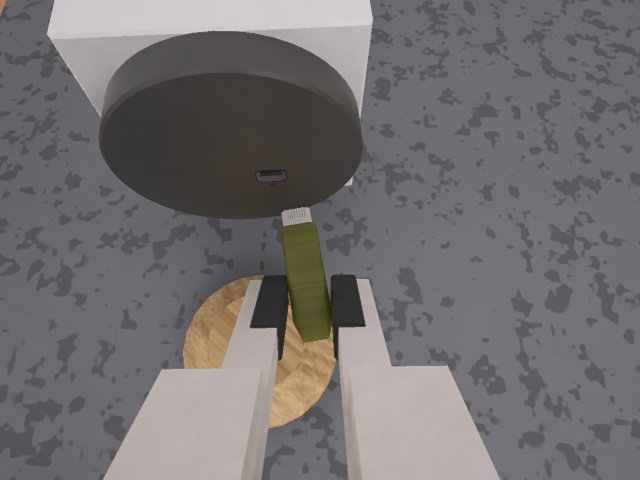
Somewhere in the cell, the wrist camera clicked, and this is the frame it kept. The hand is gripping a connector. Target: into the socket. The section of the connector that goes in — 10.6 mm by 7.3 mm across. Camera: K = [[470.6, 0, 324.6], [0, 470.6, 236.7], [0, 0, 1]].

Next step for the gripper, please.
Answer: Swing the connector's tail end 5° left, pivoting on its tip. Twist it 3° clockwise, as seen from its tail end. Move the connector 8.7 mm left and 2.5 mm towards the camera. Then push it straight in.
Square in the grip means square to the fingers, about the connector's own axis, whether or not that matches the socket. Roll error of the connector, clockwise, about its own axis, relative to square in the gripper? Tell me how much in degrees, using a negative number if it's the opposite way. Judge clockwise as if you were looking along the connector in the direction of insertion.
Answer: -3
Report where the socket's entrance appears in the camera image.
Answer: (271, 176)
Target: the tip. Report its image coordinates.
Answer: (295, 212)
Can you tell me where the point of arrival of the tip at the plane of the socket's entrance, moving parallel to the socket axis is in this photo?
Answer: (293, 178)
